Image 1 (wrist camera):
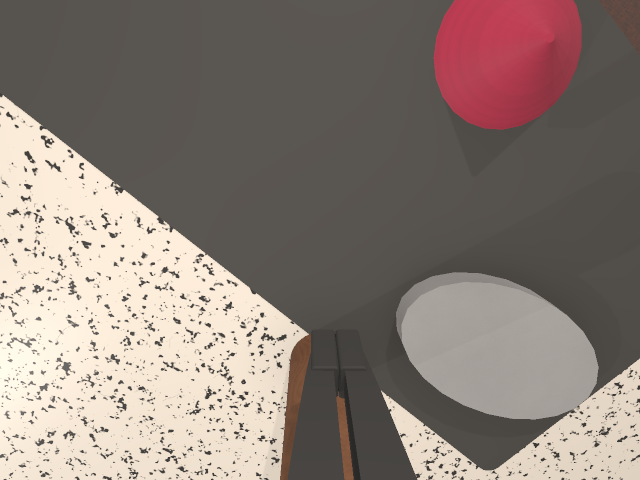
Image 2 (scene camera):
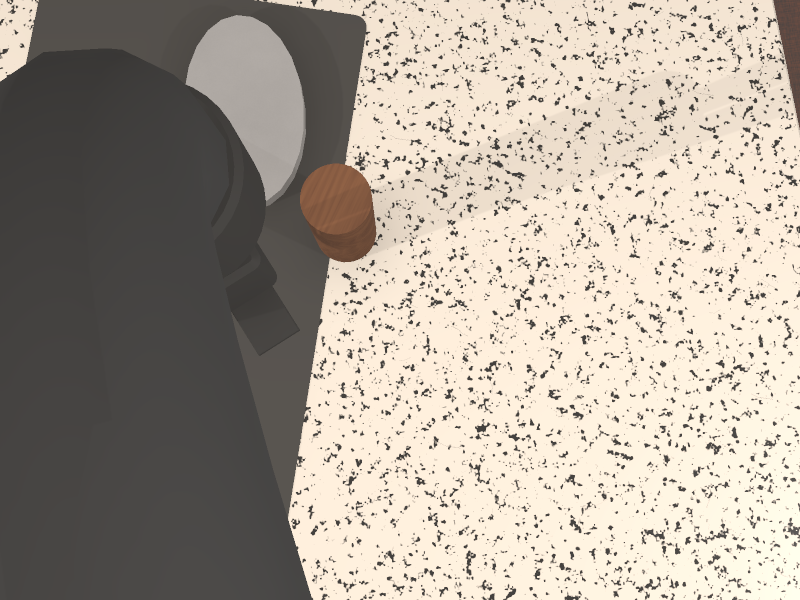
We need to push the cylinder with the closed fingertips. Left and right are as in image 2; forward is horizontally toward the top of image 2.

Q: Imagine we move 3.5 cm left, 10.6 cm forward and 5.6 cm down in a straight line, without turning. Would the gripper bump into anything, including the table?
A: No
